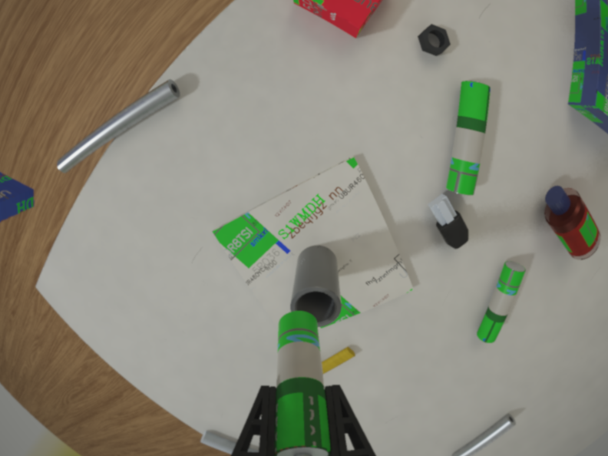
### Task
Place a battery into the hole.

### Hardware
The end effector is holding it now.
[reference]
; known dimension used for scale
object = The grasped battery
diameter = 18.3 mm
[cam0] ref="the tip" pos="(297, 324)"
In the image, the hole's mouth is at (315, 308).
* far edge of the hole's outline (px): (314, 323)
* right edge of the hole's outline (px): (335, 309)
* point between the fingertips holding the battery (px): (300, 391)
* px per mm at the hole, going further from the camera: 1.6
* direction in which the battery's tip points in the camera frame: [0.01, -0.41, 0.91]
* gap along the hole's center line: 10.5 mm
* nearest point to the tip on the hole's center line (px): (315, 321)
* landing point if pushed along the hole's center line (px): (299, 311)
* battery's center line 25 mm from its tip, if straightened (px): (293, 362)
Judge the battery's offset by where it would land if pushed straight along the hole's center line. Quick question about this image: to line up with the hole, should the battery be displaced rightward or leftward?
It should be displaced rightward.
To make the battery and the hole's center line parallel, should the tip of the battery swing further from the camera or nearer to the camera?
further
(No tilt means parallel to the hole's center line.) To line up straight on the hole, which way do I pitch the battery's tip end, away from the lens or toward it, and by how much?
Away from the lens, 5°
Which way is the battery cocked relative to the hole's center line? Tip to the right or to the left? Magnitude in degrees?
6 degrees left
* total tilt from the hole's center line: 8 degrees
